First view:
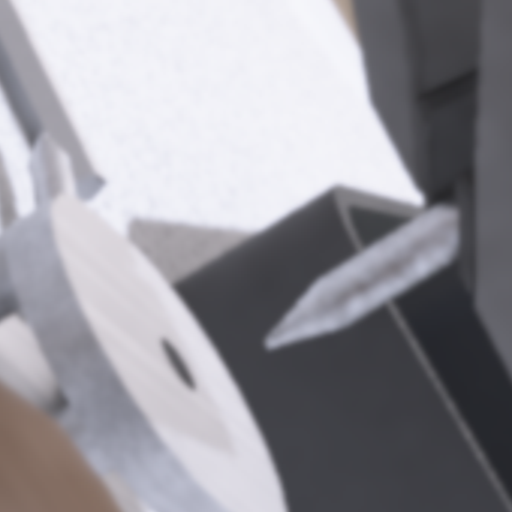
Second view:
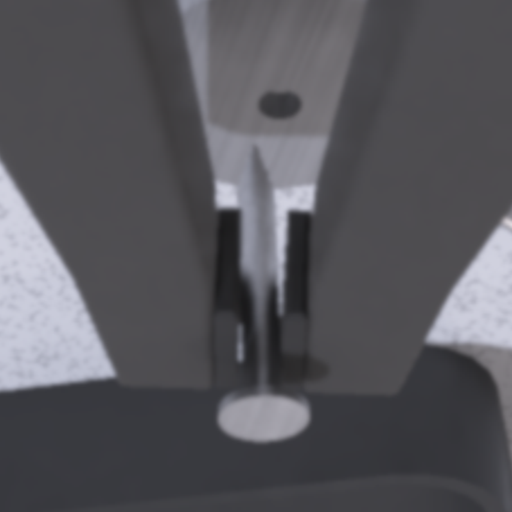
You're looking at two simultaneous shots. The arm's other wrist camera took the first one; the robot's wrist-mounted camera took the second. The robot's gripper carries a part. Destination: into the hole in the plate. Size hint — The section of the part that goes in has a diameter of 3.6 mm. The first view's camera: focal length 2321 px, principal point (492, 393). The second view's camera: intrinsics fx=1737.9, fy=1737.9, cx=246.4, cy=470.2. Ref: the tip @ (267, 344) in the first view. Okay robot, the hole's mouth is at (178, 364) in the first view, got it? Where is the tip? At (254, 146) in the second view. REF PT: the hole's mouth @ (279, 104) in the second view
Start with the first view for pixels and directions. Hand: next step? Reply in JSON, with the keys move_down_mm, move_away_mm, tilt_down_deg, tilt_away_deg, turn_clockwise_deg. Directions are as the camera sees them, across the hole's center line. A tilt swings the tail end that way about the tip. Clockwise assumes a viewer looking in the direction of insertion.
{"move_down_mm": -2.0, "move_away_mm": 1.8, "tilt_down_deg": 1, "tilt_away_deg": -3, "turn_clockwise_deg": 0}
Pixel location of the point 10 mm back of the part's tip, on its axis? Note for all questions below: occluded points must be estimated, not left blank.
(392, 265)
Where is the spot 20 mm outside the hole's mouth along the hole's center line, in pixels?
(427, 212)
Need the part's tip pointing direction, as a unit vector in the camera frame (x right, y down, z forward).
[-0.85, 0.53, 0.06]
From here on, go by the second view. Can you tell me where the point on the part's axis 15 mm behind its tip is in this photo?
(259, 279)
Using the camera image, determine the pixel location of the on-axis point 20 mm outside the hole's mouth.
(280, 270)
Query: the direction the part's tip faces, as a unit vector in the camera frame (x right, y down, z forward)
[-0.02, -0.88, 0.47]
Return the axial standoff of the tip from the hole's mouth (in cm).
0.63
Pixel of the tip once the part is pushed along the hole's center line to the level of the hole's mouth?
(254, 96)
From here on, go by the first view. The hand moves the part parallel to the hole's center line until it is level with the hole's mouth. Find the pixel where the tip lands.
(188, 392)
